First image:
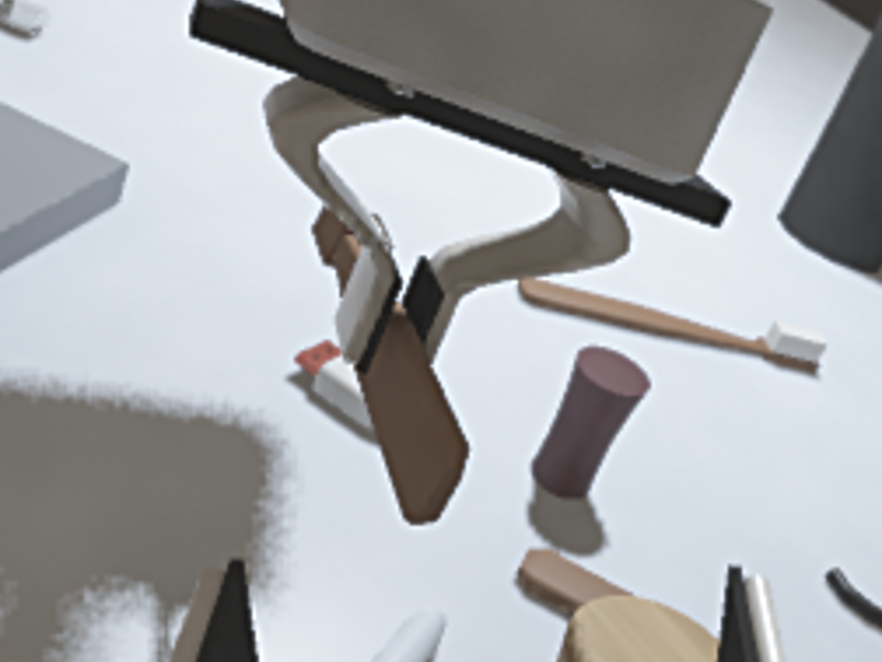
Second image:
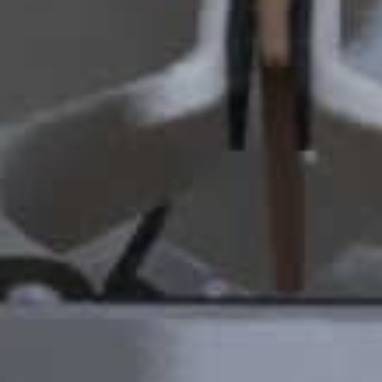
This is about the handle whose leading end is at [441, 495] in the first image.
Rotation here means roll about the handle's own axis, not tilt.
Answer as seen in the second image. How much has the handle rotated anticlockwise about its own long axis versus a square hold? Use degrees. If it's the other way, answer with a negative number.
+7

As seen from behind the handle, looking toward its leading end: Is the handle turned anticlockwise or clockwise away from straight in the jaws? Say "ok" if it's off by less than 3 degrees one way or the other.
Anticlockwise

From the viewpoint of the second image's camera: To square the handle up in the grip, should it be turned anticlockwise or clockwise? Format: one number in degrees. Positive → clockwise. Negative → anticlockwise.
+7
